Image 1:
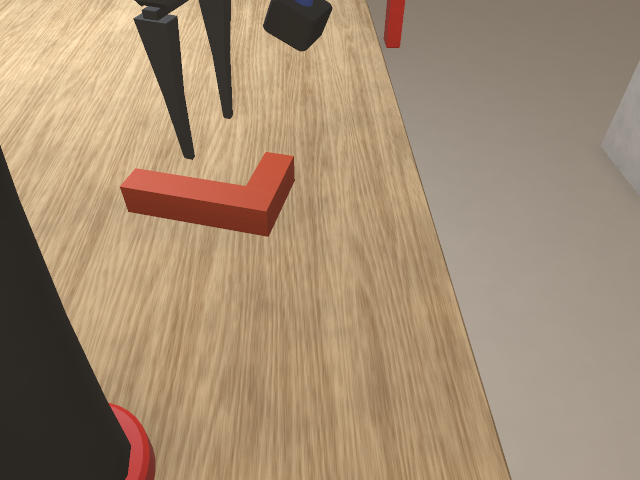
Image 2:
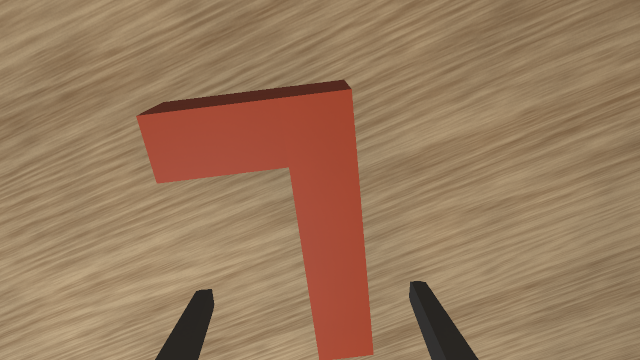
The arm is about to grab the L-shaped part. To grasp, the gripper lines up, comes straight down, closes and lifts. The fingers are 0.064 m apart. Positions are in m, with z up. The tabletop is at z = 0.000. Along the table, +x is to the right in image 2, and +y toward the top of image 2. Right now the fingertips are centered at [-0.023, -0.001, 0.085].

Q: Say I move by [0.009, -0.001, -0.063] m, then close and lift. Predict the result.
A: It's held firmly, and lifts cleanly.
